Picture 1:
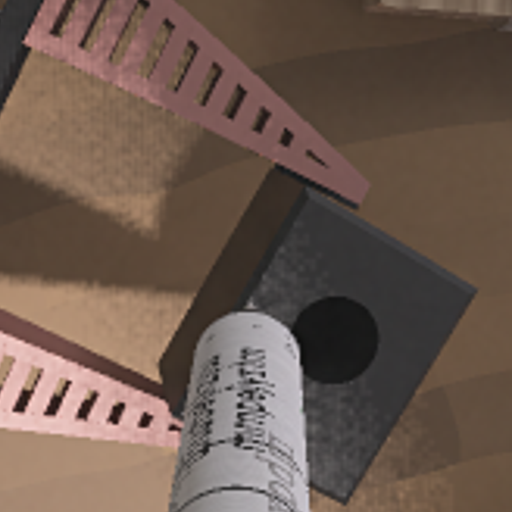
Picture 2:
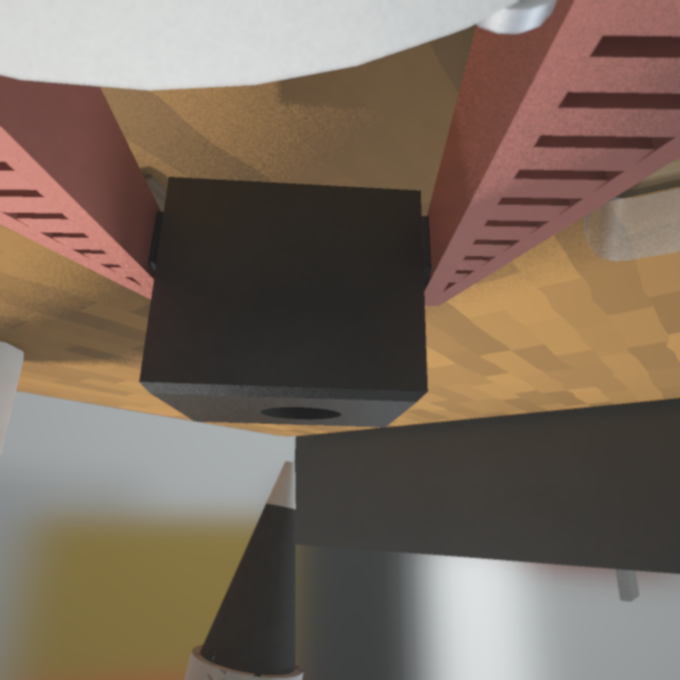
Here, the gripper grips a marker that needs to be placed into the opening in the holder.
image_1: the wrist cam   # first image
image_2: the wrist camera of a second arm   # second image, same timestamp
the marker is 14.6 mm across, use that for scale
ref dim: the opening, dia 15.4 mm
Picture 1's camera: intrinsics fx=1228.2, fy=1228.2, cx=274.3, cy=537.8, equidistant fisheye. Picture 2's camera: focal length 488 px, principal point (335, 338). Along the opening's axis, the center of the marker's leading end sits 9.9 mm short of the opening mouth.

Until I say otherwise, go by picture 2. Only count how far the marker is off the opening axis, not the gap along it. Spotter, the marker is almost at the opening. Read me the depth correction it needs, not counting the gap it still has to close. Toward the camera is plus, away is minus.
-17.5 mm
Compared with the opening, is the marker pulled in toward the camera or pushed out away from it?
Pulled in
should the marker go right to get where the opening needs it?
yes
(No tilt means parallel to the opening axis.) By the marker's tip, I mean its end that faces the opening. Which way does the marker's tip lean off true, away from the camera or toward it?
Away
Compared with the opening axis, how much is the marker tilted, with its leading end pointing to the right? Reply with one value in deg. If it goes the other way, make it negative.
9
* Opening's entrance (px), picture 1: (334, 340)
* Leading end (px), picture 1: (250, 308)
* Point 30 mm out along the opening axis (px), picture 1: (375, 385)
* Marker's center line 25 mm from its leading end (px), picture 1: (247, 361)
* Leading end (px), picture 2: (289, 462)
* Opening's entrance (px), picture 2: (301, 413)
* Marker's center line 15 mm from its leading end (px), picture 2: (266, 571)
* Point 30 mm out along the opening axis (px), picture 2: (293, 588)
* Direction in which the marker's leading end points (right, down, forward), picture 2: [0.18, -0.91, 0.38]
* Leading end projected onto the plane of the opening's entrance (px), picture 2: (293, 396)
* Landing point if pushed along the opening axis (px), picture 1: (242, 297)
